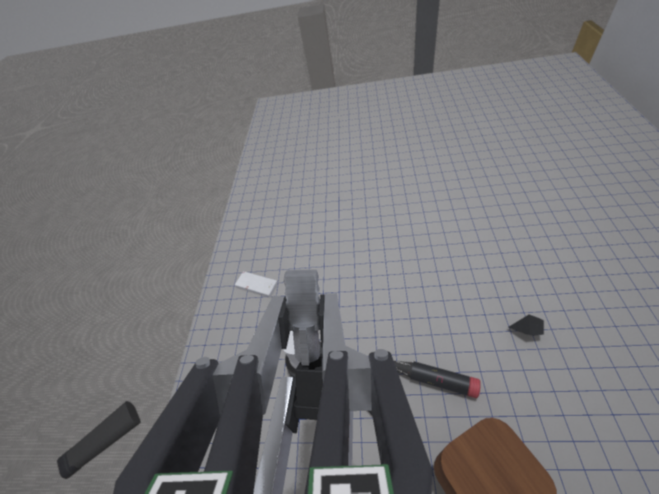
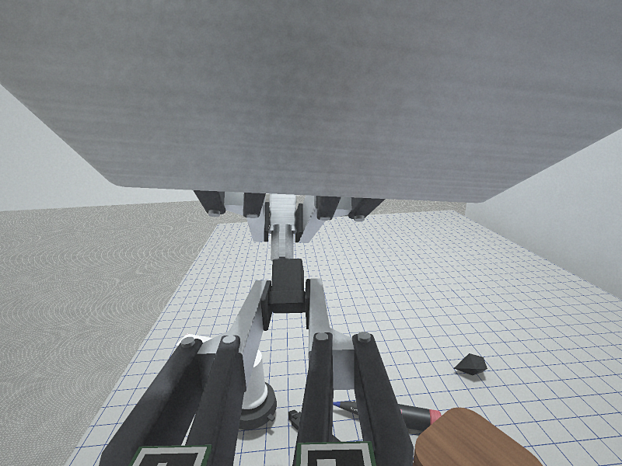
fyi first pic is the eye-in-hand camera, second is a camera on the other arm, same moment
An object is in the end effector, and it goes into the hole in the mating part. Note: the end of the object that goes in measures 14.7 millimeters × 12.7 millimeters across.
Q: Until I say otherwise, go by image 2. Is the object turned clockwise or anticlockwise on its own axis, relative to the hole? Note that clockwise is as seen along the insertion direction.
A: Anticlockwise
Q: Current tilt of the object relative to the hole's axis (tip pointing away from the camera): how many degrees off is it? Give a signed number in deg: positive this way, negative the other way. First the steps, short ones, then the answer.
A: Tip at (282, 260)
30 mm back along its center line: (282, 210)
If it were straight, that would be at (283, 213)
The difference has a component of 4.7 px nearer to the camera
At about 0.85 px/mm, that's 4.7 / 0.85 = 5.5 mm
Its tail end leans asin(5.5 / 30) = 11° that way, so its tip points further from the camera
=> 11
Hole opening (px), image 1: (314, 361)
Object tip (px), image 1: (307, 355)
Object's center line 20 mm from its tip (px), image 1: (304, 320)
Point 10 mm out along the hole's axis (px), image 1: (314, 342)
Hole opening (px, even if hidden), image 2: (288, 265)
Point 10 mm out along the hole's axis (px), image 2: (288, 248)
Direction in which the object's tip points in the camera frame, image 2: [0.01, 0.96, -0.27]
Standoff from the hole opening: 2.8 mm
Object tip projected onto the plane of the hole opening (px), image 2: (282, 265)
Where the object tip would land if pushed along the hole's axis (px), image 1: (307, 361)
